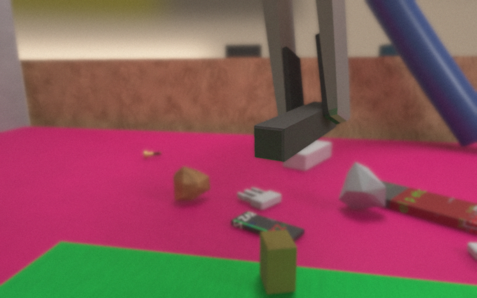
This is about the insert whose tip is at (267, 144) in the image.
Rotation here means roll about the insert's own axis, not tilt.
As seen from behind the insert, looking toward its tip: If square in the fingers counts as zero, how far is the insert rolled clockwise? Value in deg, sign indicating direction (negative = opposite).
-19

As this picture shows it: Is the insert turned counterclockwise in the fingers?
no

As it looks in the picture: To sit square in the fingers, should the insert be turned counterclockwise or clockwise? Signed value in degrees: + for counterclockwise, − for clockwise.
19
